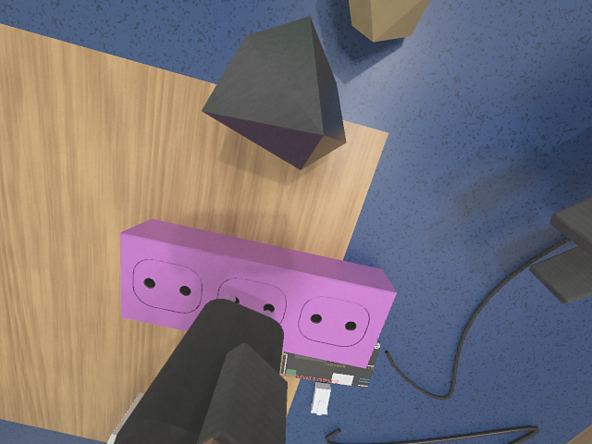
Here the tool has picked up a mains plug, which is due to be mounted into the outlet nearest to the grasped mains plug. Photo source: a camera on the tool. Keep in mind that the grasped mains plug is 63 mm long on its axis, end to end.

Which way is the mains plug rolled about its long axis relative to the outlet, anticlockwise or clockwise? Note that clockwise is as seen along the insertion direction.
clockwise
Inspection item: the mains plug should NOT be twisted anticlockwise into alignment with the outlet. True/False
False
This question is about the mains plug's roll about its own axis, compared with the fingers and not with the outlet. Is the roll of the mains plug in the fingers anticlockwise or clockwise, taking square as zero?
anticlockwise
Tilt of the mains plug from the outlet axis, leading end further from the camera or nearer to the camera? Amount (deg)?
further, 2°
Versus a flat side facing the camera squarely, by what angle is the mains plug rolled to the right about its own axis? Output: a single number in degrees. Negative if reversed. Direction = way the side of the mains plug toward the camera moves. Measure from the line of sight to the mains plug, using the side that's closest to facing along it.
+5
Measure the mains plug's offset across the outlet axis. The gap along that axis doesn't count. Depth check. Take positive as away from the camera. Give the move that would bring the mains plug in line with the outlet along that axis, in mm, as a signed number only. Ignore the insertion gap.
+6.4
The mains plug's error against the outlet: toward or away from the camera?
Toward
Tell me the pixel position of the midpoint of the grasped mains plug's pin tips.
(249, 305)
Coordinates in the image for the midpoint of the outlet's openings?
(251, 304)
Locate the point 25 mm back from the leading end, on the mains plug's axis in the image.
(234, 345)
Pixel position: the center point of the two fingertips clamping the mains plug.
(208, 398)
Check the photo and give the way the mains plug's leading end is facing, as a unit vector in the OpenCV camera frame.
[0.04, -0.27, 0.96]
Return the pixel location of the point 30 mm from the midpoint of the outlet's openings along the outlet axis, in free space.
(234, 351)
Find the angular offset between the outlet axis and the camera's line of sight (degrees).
39°
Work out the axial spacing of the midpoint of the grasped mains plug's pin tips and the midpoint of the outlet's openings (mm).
8.8 mm
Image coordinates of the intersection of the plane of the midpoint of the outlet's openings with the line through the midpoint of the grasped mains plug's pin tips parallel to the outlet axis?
(253, 294)
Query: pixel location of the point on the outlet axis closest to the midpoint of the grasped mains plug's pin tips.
(247, 316)
